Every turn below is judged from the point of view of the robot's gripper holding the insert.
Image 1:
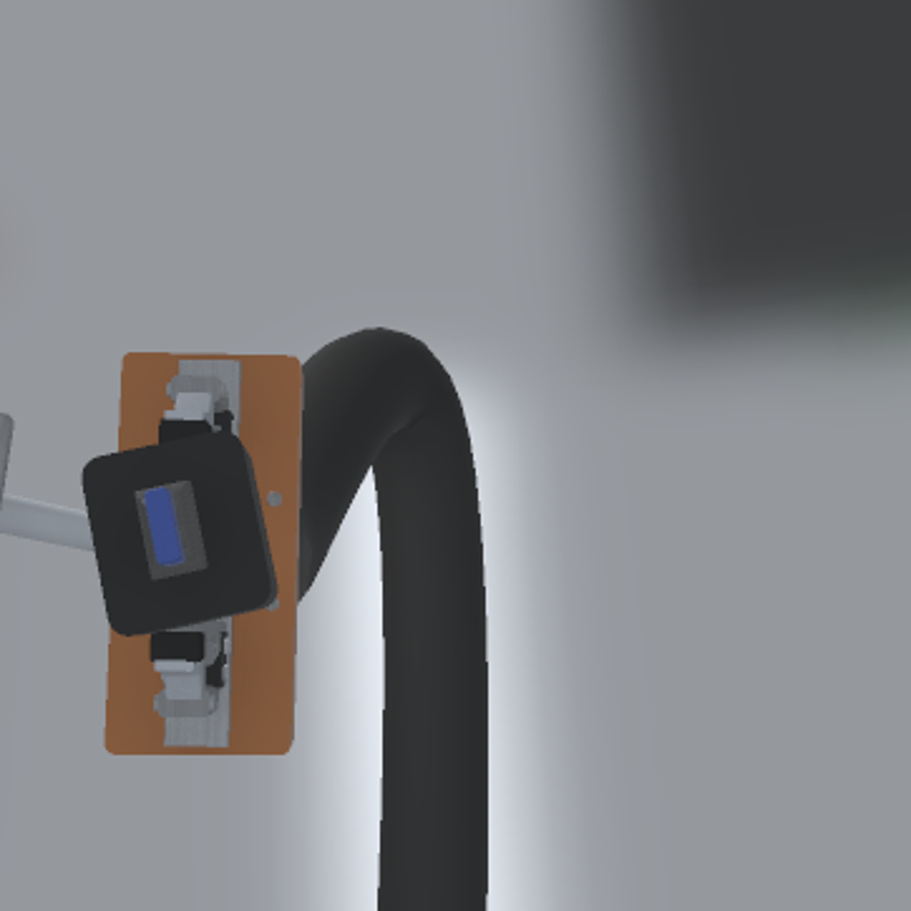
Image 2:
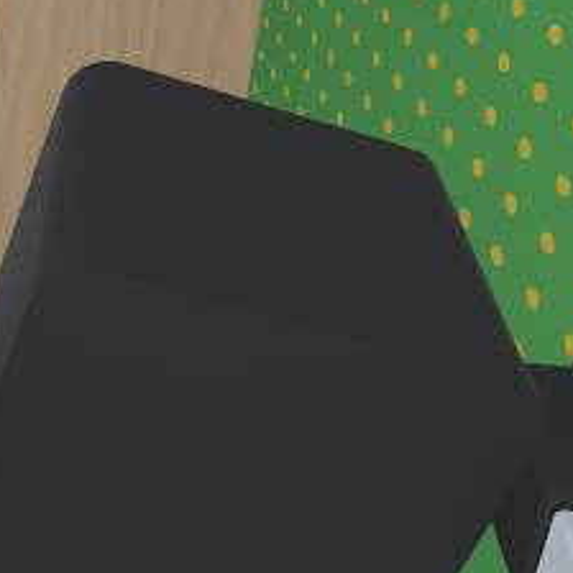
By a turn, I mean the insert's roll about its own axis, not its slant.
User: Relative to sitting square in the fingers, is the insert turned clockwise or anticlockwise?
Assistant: Clockwise
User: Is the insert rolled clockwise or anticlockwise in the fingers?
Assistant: Clockwise
